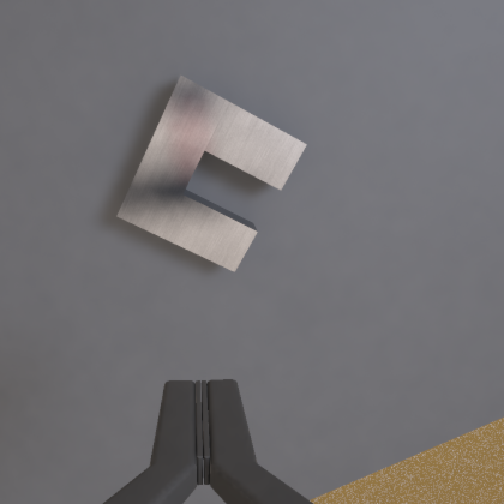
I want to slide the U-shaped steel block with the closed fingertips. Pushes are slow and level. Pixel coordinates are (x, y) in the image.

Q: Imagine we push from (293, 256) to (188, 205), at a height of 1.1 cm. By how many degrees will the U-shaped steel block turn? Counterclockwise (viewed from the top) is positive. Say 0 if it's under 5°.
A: -33
